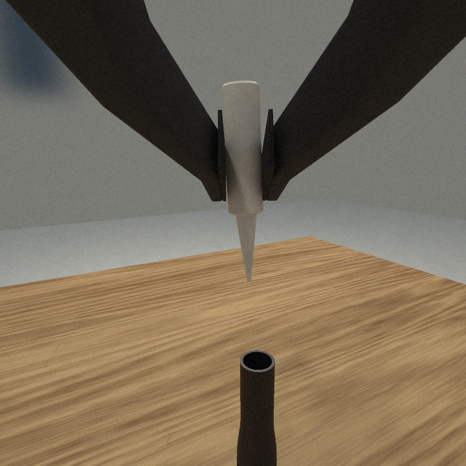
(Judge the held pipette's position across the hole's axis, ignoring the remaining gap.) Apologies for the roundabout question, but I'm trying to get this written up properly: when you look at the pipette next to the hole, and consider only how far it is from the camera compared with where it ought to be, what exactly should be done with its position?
Move it closer to the camera
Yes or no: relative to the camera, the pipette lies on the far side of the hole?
Yes
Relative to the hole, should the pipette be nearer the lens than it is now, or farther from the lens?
Nearer
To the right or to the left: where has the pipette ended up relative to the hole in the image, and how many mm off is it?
To the left, 4.1 mm
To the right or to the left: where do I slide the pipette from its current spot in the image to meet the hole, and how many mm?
To the right, 4.1 mm
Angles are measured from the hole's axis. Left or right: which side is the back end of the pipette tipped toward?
Left
